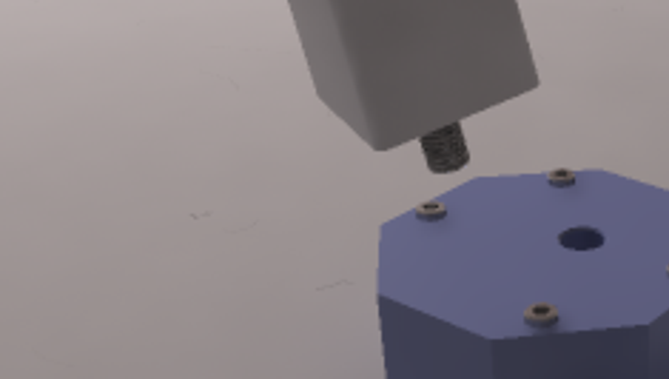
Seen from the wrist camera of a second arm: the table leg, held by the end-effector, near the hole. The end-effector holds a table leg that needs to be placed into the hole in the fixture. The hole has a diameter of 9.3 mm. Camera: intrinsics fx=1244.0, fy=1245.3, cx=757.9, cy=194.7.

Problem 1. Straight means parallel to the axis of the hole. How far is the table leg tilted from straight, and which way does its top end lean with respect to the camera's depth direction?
5 degrees, top end toward the camera
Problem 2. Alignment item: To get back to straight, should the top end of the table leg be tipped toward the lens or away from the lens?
The top end should be tipped 5° away from the lens.
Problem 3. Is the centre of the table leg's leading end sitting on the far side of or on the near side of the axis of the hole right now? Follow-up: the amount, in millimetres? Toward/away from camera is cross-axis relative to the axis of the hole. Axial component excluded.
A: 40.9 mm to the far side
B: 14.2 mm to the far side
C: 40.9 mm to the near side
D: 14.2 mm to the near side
D
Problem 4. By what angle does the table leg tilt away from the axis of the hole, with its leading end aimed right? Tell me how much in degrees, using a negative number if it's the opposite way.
10
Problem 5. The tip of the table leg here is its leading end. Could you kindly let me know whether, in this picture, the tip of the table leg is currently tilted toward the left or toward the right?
The tip is tilted toward the right.
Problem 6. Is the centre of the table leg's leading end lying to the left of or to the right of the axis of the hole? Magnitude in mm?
Left, 24.6 mm
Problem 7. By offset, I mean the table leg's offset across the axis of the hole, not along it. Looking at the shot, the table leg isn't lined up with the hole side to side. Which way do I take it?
Right
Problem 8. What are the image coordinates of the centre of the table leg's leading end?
(449, 163)
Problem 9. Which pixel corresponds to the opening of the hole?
(582, 238)
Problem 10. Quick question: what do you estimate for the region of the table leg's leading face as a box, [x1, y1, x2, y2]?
[428, 152, 470, 174]
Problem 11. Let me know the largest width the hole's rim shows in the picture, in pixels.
45 px
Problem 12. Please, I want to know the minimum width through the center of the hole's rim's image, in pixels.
21 px
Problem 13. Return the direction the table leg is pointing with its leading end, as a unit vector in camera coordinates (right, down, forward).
[0.12, 0.83, 0.54]
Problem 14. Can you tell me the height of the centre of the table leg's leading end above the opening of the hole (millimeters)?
24.7 mm
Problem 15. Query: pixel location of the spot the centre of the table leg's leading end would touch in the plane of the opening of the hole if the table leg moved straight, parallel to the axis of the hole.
(458, 280)
